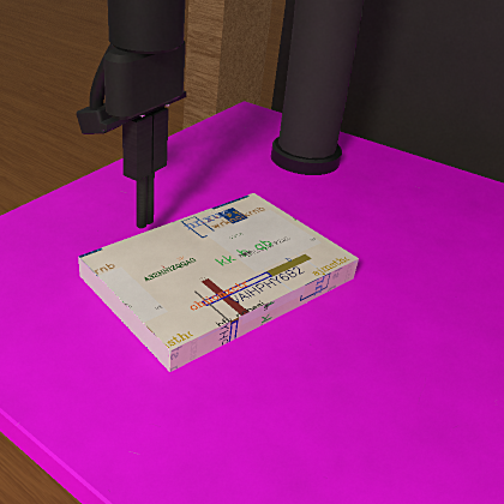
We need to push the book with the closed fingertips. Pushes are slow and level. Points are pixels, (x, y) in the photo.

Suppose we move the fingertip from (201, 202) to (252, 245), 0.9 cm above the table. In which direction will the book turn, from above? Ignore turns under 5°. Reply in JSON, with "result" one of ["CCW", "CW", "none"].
{"result": "CW"}
